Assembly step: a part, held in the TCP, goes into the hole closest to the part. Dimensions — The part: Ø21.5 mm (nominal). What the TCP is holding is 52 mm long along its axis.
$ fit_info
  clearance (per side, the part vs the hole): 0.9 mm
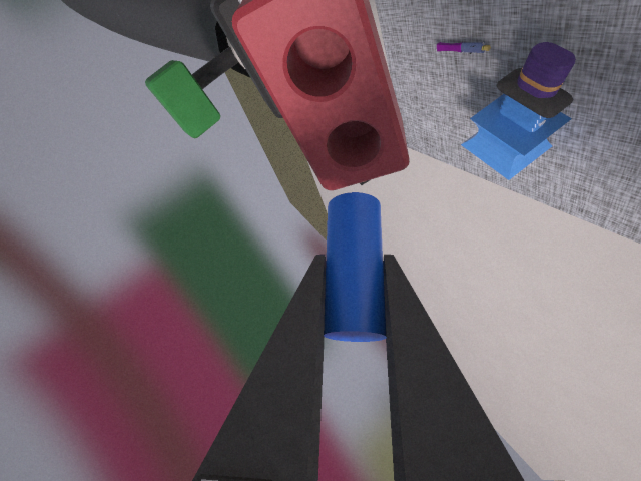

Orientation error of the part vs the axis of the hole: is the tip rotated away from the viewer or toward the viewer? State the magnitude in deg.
14° toward
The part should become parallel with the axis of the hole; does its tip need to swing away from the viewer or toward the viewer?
away
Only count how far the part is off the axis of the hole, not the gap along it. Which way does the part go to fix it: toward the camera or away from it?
Toward the camera, 11.2 mm.
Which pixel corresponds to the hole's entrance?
[353, 147]
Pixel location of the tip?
[353, 207]
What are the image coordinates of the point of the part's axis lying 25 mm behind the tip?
[354, 263]
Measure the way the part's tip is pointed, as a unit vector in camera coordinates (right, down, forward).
[0.05, -0.91, 0.42]
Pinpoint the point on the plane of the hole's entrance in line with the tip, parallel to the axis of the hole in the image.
[353, 168]
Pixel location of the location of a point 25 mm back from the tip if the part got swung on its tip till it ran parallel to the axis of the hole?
[354, 255]
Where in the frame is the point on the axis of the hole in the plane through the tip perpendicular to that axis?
[353, 186]
